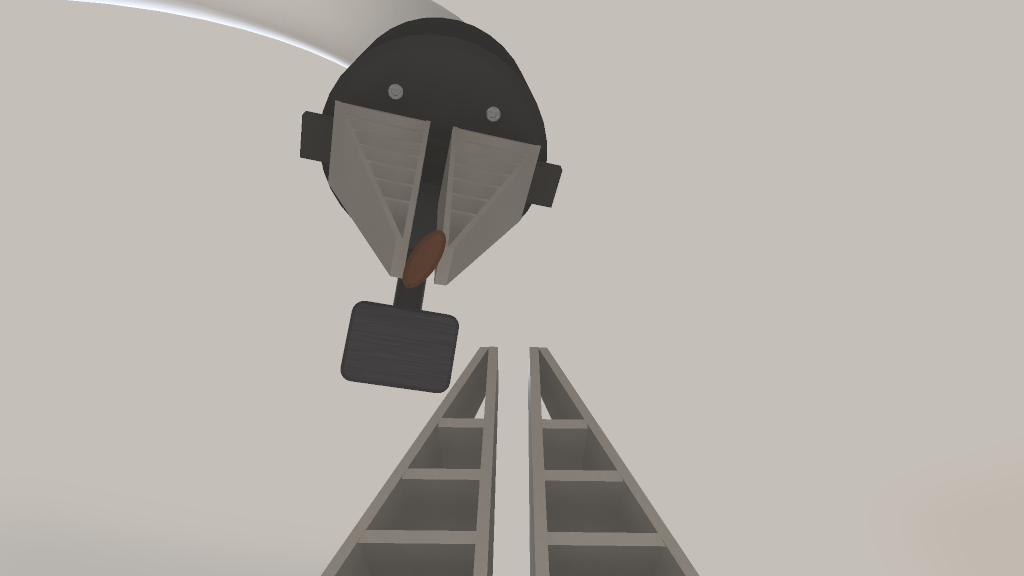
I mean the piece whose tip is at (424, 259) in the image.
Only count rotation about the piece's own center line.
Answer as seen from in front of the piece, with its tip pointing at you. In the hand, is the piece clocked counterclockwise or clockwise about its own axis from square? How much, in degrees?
Clockwise, 23 deg
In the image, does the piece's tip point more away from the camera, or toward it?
Toward
